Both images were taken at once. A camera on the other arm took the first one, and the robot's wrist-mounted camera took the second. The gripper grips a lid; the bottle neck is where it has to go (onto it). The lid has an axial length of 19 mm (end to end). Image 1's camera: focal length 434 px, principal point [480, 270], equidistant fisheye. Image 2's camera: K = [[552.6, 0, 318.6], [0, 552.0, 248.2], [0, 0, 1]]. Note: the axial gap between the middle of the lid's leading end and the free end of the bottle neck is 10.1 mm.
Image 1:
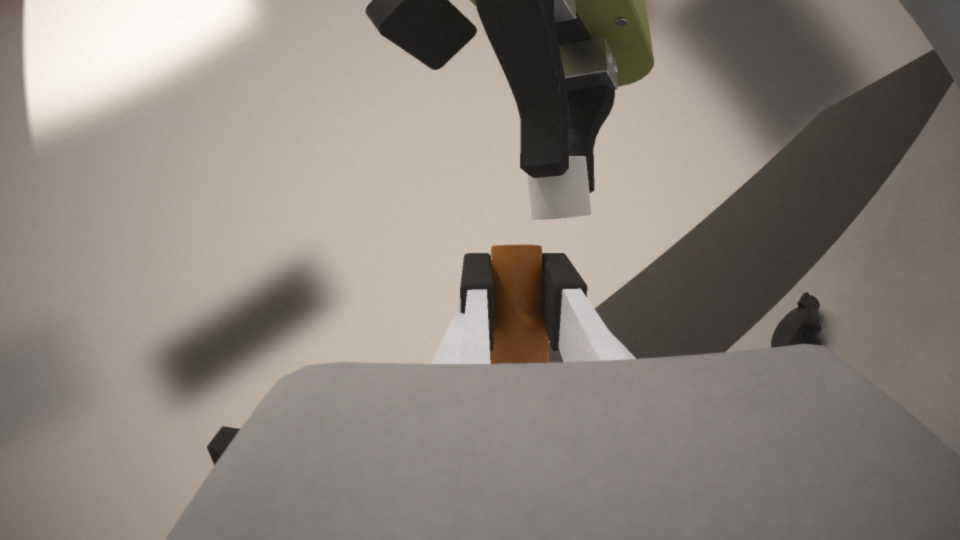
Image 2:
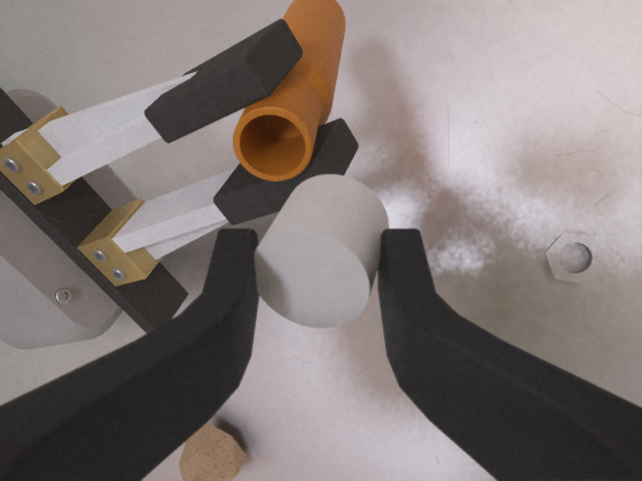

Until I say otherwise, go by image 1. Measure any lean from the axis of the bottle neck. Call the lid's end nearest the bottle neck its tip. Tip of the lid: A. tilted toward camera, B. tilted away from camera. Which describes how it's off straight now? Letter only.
B
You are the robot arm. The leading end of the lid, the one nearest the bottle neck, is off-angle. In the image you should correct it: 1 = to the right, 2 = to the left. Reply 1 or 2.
2
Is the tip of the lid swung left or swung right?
It's swung right.
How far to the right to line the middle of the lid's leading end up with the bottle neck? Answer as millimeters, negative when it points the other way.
-14.8
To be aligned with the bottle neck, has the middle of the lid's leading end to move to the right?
No
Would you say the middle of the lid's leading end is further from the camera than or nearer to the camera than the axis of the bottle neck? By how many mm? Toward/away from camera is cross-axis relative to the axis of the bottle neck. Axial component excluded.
8.3 mm further
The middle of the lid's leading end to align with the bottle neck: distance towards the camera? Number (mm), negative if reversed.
8.3
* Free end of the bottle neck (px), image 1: [516, 245]
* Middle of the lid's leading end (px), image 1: [561, 216]
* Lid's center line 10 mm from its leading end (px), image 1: [558, 187]
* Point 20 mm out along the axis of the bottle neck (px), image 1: [515, 183]
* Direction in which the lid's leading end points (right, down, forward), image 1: [0.11, 0.98, 0.15]
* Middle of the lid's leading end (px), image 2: [336, 221]
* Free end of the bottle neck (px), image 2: [272, 146]
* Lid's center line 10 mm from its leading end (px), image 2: [323, 250]
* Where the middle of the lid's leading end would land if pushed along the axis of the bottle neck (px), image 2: [339, 194]
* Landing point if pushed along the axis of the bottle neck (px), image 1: [561, 246]
